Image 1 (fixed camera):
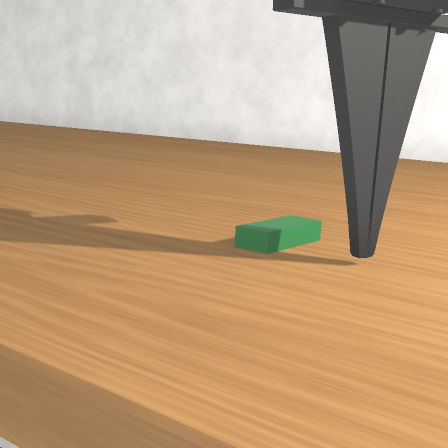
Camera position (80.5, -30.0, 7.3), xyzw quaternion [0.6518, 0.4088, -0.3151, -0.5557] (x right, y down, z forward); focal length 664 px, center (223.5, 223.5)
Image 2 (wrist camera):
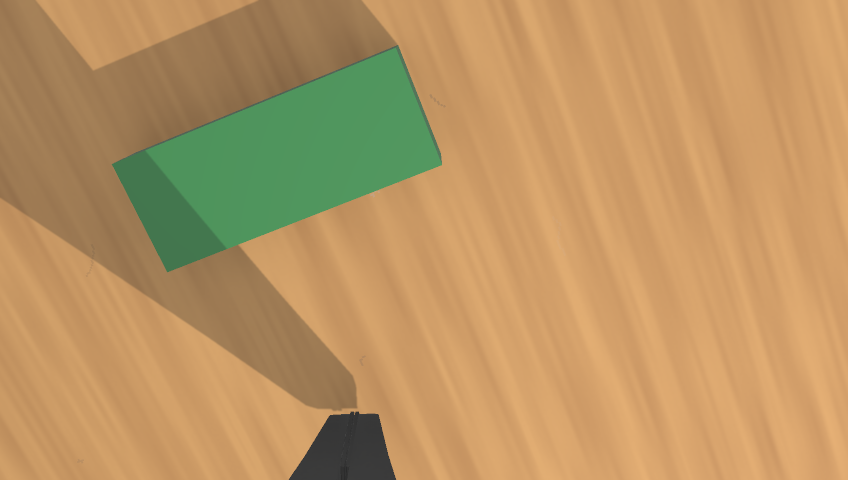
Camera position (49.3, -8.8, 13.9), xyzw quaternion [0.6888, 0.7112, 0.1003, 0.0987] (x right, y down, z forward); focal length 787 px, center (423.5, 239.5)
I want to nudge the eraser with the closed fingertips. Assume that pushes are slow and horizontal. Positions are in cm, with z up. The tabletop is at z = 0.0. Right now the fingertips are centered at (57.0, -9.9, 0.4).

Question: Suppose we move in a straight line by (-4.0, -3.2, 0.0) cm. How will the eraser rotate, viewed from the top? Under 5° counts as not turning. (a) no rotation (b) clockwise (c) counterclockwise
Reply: b
